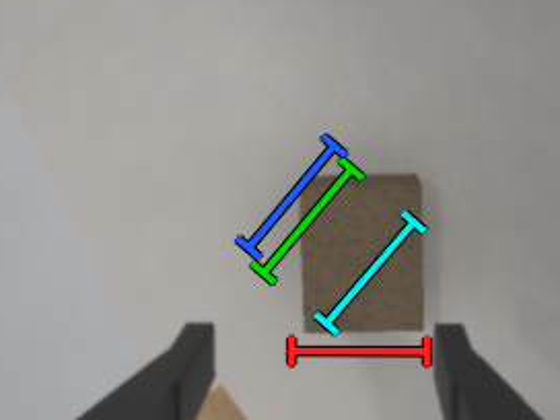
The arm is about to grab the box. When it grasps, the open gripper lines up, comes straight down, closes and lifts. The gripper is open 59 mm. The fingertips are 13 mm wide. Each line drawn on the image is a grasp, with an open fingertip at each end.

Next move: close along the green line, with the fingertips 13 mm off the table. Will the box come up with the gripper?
No.
